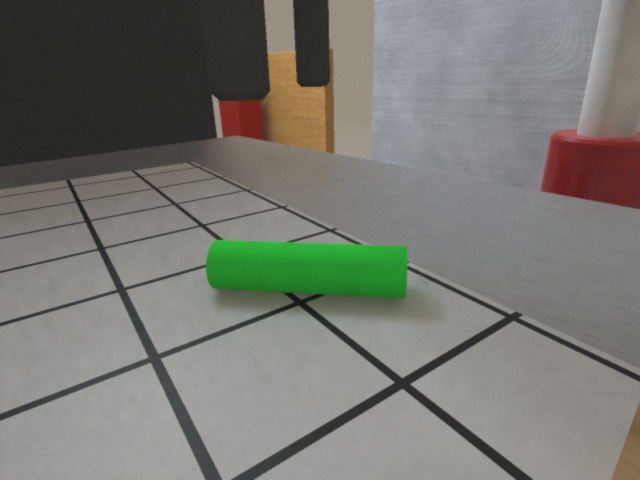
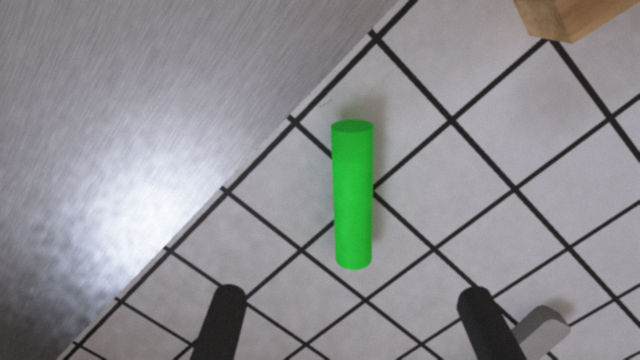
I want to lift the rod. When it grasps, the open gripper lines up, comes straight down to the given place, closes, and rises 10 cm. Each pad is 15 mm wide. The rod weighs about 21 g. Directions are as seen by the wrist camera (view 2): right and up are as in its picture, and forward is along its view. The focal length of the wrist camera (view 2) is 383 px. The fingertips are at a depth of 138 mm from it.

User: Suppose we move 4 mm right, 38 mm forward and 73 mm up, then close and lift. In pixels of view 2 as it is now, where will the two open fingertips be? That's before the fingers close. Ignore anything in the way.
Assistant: [272, 112] and [435, 112]

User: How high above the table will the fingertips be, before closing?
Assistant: 10 mm

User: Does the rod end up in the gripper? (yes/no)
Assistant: no

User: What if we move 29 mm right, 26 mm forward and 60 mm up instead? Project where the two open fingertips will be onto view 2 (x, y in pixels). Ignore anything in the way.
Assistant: [327, 139] and [502, 140]

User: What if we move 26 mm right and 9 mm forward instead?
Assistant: [319, 289] and [514, 290]
